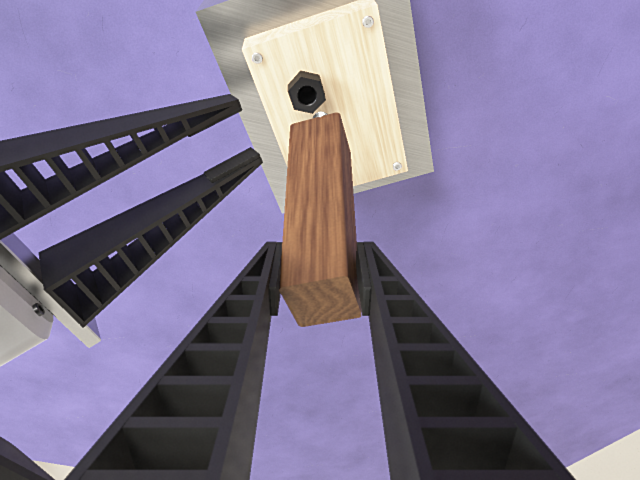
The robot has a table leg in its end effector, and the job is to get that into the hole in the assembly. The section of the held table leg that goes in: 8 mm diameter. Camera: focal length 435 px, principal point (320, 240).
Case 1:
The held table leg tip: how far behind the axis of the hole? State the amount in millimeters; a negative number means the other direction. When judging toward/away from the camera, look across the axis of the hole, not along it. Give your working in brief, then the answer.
Tip at (321, 119), hole at (306, 95)
Gap along the axis ≈ 25.6 mm
Pushed straight in, it lands at (317, 97)
Its miss has a component of 3.2 px away from the viewer
Scale that way ≈ 2.05 px/mm
Offset = 3.2 / 2.05 = 1.6 mm
Answer: 1.6

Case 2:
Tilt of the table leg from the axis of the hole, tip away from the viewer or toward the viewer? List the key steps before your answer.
Tip at (321, 119)
50 mm back along its center line: (321, 190)
If it were straight, that would be at (330, 179)
The difference has a component of 10.7 px away from the viewer
At about 2.45 px/mm, that's 10.7 / 2.45 = 4.4 mm
Its rear end leans asin(4.4 / 50) = 5° that way, so its tip points toward the viewer
Answer: toward

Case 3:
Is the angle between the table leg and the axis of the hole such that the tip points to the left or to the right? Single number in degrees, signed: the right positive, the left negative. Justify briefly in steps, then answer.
Tip at (321, 119)
50 mm back along its center line: (321, 190)
If it were straight, that would be at (330, 179)
The difference has a component of 10.2 px to the left
At about 2.87 px/mm, that's 10.2 / 2.87 = 3.6 mm
Its rear end leans asin(3.6 / 50) = 4° that way, so its tip points to the right
Answer: 4

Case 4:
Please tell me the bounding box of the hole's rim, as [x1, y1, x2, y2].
[297, 86, 316, 105]

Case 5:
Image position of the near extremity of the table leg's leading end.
(320, 111)

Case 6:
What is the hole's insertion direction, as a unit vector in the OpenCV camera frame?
[-0.06, -0.63, 0.78]

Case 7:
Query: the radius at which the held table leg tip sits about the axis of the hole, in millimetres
5.2 mm
